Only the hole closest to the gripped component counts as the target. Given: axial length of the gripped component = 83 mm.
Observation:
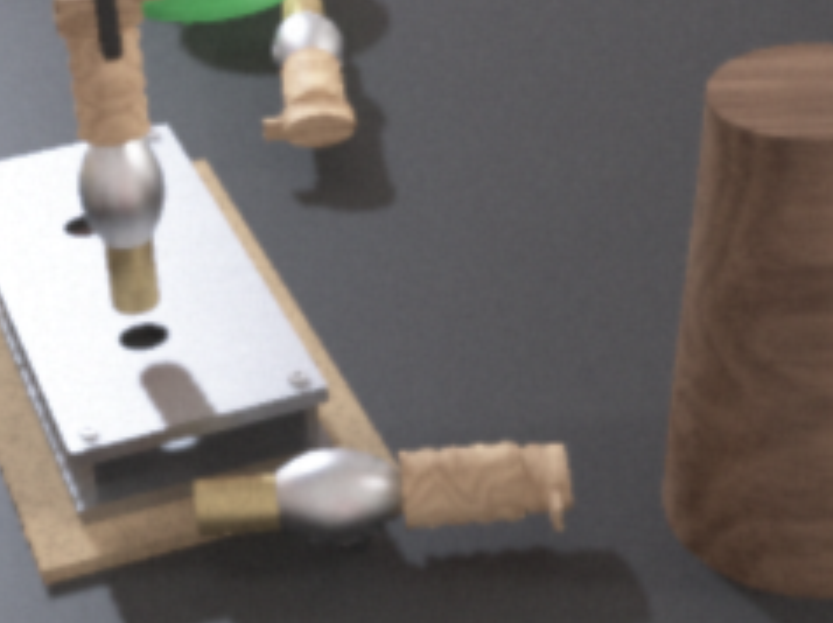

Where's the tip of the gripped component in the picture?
[136, 304]
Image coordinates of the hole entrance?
[143, 336]
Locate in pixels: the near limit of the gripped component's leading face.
[137, 315]
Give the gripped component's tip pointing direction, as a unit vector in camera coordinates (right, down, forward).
[0.10, 0.94, 0.34]
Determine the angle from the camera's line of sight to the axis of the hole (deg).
58
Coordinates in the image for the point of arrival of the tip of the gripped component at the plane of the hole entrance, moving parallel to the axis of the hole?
[141, 340]
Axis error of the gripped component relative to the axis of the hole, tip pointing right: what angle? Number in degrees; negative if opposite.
-1
